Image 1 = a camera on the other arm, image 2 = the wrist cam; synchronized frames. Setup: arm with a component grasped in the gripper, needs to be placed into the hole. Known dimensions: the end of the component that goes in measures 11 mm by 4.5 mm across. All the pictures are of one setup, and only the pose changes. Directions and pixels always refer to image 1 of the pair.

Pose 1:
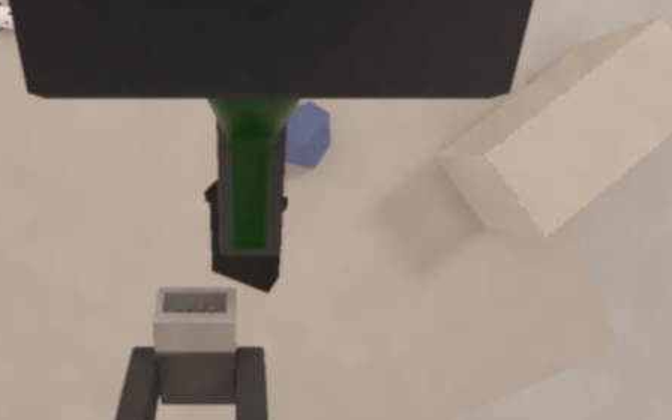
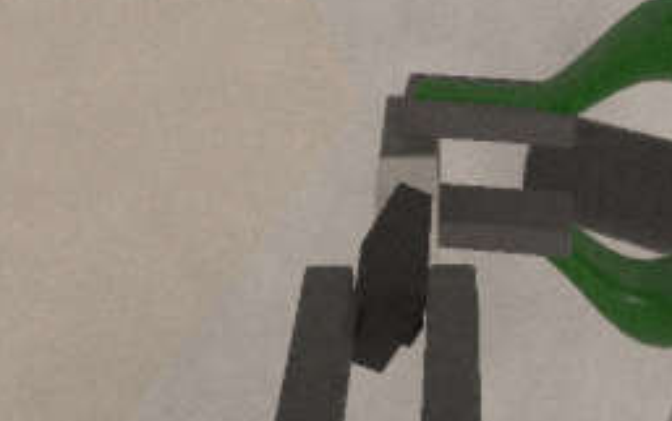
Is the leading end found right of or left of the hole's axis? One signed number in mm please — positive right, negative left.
9.1
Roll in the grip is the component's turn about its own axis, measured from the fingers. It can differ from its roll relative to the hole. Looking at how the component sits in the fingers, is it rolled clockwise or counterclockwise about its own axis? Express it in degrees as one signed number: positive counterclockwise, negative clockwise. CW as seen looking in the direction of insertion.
-28
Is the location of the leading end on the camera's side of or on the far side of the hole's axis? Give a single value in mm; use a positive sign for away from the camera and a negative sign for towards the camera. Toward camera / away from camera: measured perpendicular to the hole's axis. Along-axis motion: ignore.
0.1
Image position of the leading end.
[245, 275]

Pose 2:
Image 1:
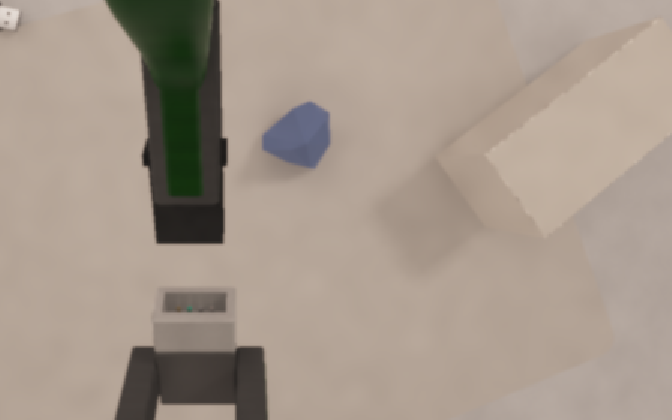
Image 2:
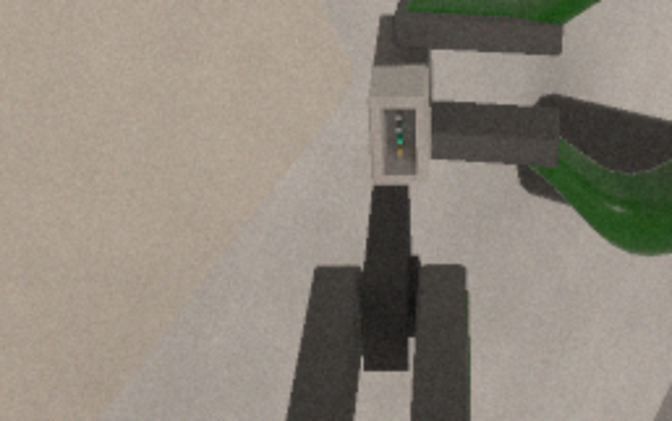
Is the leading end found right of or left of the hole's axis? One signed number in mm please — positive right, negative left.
0.0
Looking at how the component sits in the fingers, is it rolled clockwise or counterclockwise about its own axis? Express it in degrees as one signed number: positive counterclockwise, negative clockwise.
0
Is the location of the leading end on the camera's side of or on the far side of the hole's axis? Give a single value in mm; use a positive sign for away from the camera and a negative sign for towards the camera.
-0.1
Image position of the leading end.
[191, 236]

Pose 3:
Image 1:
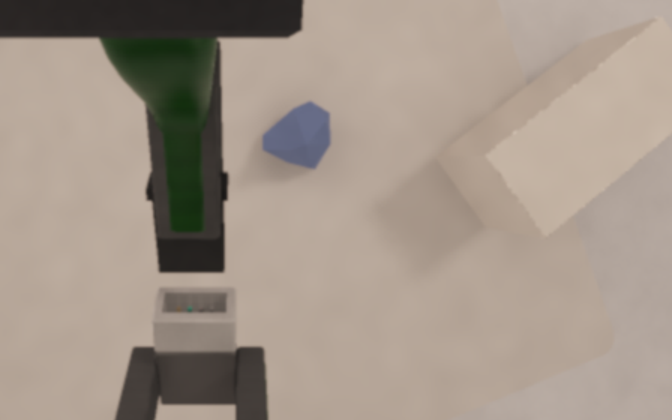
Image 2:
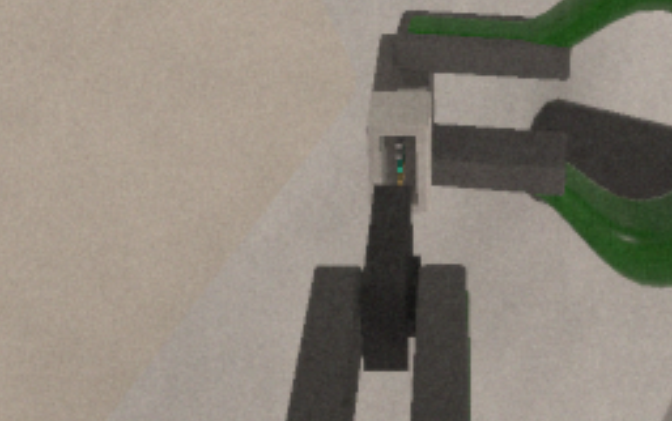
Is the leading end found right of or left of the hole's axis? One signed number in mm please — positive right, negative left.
0.0
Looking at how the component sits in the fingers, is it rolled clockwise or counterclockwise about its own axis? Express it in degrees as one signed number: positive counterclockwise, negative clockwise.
0
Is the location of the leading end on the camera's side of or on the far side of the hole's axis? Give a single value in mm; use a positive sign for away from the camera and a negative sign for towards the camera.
0.0
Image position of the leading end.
[192, 264]
